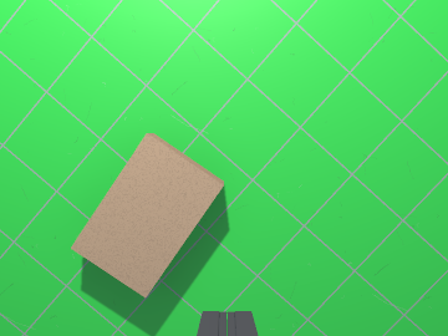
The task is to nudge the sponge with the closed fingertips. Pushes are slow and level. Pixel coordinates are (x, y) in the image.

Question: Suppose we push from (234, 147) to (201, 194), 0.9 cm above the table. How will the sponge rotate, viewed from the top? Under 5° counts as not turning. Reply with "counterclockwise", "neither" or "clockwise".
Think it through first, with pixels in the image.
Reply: In the image, it goes mostly down.
The center of mass is at (149, 213).
The push's line passes right of the center of mass.
Pushing down, right of the center of mass, turns it clockwise.
Answer: clockwise
